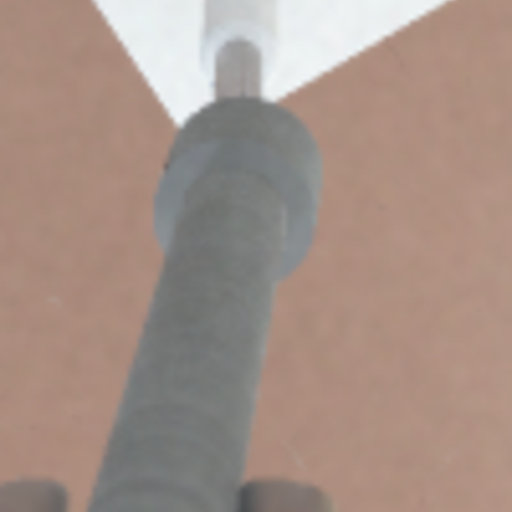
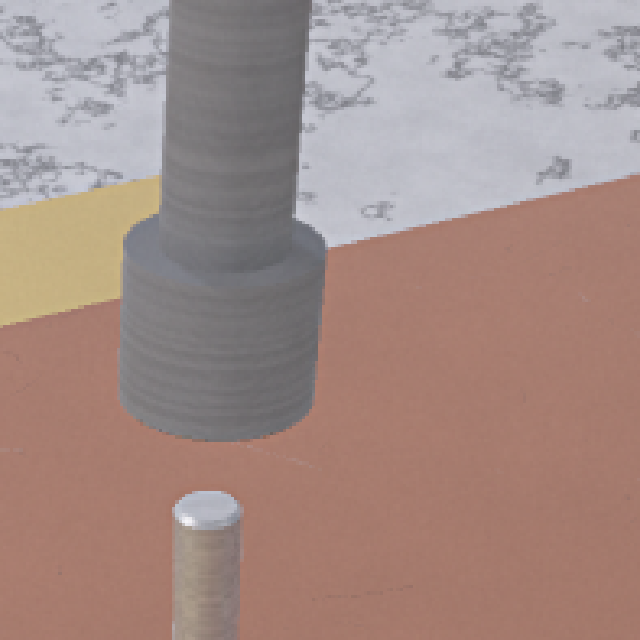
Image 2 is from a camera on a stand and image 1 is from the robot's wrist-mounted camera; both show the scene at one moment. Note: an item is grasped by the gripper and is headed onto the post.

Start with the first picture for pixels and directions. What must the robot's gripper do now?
Tilt the item's rear end 4.6° to the right, pivoting on its leading end. Move the item 1.0 mm to the left and 0.9 mm further from the camera. Then push it straight on.
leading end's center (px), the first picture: (245, 168)
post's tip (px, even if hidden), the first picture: (236, 138)
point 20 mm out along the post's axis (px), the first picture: (234, 211)
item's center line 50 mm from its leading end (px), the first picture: (189, 399)
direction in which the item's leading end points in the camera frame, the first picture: [0.13, -0.22, 0.97]
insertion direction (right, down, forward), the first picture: [0.05, -0.23, 0.97]
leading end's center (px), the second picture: (215, 397)
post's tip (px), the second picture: (208, 505)
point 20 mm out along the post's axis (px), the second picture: (212, 287)
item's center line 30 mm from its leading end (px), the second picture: (239, 22)
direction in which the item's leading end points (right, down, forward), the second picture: [0.01, 0.81, 0.58]
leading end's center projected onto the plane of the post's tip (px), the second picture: (213, 513)
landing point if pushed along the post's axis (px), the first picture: (246, 130)
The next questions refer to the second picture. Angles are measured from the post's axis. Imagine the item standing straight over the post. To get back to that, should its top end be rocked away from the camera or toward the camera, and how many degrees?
Toward the camera, 4.0 degrees.
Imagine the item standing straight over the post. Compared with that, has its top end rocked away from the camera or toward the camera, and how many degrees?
Away from the camera, 4.0 degrees.
